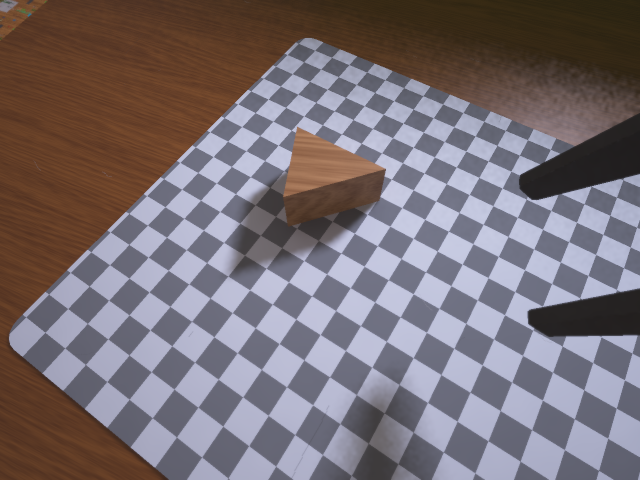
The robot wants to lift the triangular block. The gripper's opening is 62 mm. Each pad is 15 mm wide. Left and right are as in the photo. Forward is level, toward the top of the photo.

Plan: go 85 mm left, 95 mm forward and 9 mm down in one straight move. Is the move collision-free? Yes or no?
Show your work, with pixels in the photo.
Path of the gripper's tip: (529, 250) to (338, 112)
Height above the table: 76 mm to 67 mm
Nothing is in the way.
Answer: Yes
